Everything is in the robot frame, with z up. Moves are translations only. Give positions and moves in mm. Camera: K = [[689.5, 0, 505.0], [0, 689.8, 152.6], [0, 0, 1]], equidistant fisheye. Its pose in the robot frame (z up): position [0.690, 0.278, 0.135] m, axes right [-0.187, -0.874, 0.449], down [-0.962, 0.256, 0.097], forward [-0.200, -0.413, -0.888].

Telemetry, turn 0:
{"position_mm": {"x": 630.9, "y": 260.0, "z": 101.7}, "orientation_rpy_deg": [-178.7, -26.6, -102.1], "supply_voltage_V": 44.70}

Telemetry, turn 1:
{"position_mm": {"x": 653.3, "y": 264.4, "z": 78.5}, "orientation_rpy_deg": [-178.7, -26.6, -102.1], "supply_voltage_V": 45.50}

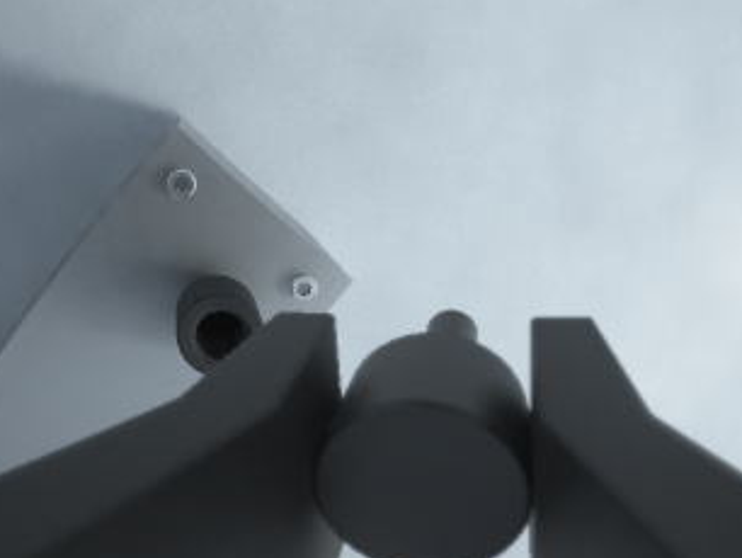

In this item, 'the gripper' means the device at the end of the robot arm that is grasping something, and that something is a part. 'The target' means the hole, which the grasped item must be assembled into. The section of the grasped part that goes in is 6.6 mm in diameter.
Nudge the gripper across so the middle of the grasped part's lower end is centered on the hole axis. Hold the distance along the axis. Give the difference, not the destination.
{"x": 5.1, "y": 27.9, "z": 0.0}
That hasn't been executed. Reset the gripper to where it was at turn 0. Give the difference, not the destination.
{"x": -22.4, "y": -4.4, "z": 23.2}
